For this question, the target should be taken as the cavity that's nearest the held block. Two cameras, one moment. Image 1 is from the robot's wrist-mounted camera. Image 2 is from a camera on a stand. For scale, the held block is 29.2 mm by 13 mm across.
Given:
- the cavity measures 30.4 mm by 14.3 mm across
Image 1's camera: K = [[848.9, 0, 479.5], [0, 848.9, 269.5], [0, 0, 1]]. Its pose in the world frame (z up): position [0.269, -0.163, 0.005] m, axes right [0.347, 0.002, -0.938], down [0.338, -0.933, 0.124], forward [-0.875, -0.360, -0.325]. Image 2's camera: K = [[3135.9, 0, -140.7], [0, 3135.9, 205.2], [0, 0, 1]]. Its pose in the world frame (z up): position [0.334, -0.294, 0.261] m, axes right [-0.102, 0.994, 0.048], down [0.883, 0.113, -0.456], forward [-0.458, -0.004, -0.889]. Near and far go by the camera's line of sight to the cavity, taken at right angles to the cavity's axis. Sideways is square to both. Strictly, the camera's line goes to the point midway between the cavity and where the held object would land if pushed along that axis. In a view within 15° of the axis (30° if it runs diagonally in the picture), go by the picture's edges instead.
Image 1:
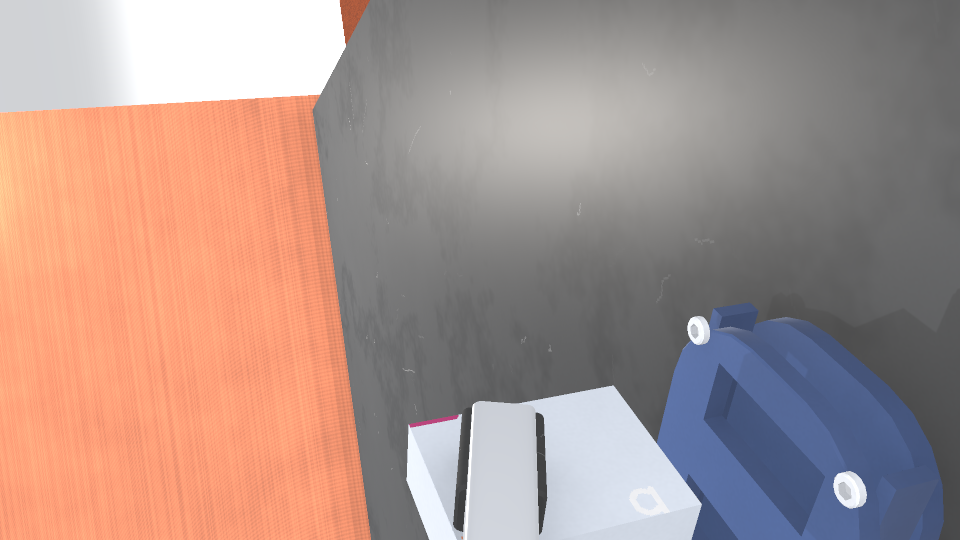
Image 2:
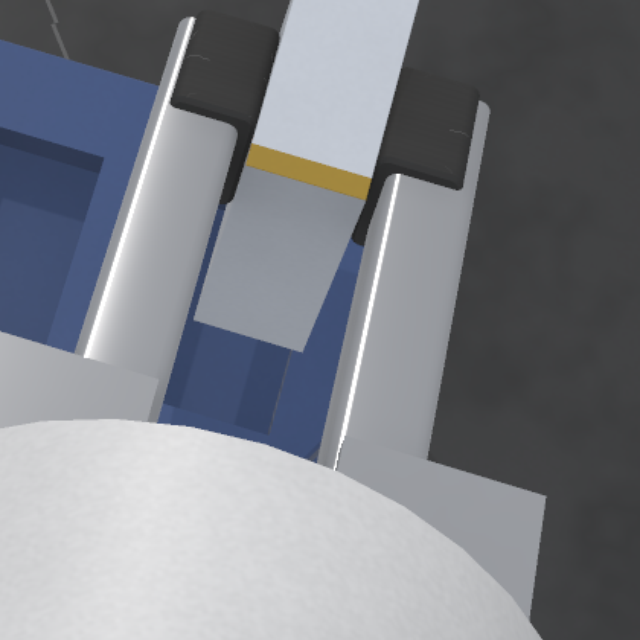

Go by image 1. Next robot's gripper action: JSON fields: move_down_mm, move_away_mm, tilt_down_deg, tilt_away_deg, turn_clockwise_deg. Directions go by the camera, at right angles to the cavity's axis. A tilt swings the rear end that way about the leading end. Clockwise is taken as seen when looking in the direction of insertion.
{"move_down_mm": 0.3, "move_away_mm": 0.4, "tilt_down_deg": 0, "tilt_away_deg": 0, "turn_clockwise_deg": 0}
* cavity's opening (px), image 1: (758, 445)
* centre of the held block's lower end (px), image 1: (647, 468)
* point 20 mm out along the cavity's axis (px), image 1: (661, 467)
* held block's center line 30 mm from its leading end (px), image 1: (482, 505)
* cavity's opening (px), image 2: (242, 310)
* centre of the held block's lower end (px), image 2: (277, 229)
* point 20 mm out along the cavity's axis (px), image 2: (269, 238)
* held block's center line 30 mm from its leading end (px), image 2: (323, 105)
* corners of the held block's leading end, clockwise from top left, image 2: (254, 110), (359, 141), (302, 352), (193, 320)
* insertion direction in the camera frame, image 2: [-0.05, 0.46, 0.89]
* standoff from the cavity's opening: 22.8 mm
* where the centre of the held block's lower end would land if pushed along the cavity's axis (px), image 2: (246, 312)
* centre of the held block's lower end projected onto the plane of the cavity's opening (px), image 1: (758, 442)
